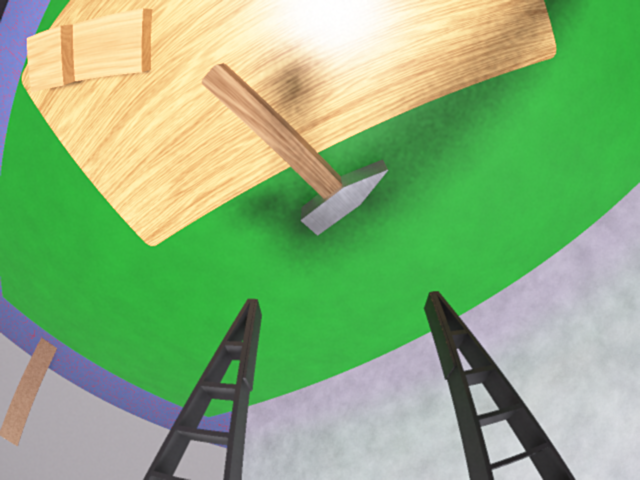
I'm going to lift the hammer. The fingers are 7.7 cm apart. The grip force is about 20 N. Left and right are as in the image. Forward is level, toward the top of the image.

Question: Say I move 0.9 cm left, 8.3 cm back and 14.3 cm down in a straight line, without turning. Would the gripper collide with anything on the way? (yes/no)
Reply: no
